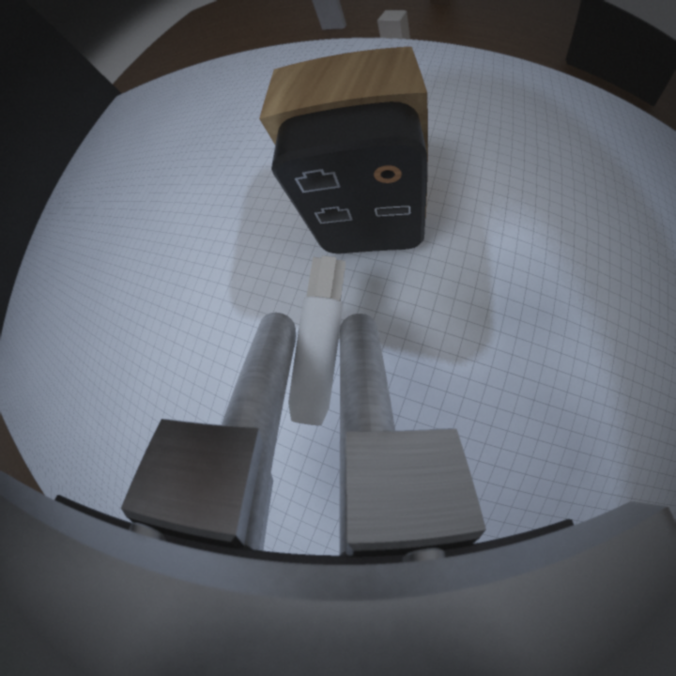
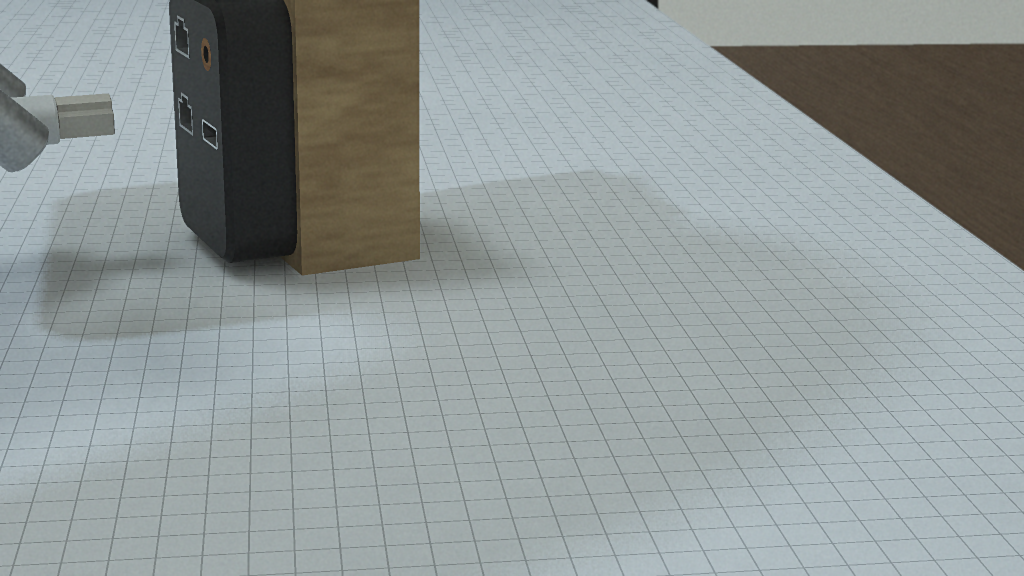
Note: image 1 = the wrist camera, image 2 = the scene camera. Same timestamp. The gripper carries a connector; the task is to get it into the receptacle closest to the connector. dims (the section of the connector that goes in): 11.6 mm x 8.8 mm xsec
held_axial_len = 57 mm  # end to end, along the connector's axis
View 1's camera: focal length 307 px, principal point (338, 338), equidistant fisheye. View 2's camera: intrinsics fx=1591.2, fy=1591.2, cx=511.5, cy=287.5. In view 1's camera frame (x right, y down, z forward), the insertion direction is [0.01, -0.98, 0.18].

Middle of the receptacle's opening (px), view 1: (333, 216)
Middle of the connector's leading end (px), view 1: (329, 261)
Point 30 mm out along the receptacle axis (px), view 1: (332, 287)
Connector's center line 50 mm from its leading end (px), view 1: (309, 402)
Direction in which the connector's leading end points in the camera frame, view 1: [0.13, -0.98, 0.13]
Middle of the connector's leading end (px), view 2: (111, 114)
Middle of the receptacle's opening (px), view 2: (185, 116)
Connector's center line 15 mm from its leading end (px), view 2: (56, 119)
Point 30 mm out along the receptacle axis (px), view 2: (80, 125)
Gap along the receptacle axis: 2.1 cm
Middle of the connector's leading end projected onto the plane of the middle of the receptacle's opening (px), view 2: (184, 108)
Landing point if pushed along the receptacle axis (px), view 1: (330, 213)
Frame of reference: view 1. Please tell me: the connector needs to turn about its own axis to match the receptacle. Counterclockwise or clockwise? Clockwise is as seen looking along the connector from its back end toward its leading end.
Counterclockwise
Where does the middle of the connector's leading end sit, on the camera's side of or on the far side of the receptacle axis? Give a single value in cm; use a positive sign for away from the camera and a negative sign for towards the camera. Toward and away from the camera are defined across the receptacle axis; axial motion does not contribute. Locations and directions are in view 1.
-0.2
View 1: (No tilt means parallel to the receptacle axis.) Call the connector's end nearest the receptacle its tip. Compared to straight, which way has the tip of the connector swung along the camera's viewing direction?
Toward the camera
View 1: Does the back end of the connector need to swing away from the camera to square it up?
No
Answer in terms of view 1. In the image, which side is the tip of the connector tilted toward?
Right
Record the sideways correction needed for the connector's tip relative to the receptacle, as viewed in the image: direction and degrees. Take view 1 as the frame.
Left, 7°
